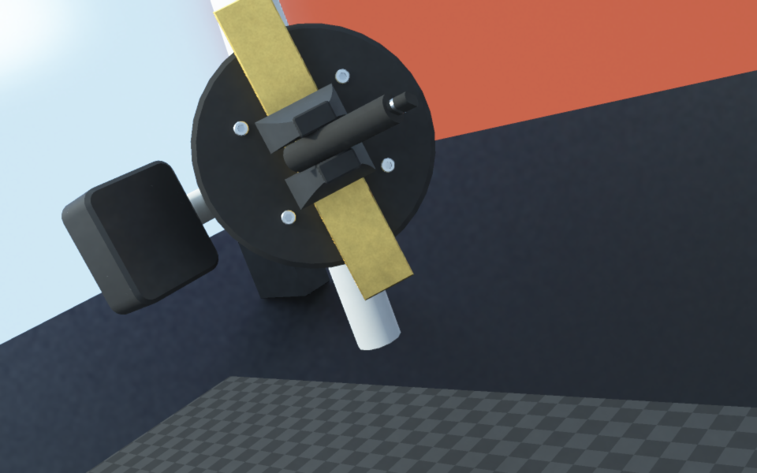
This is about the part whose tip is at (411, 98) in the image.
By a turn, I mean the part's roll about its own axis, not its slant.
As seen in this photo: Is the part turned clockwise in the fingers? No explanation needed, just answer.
yes
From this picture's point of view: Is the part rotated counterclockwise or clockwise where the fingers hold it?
clockwise
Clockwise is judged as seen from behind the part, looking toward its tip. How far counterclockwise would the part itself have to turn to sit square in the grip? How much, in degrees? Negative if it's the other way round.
-32
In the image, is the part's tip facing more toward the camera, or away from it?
toward
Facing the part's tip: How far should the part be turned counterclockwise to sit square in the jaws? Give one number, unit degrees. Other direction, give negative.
32
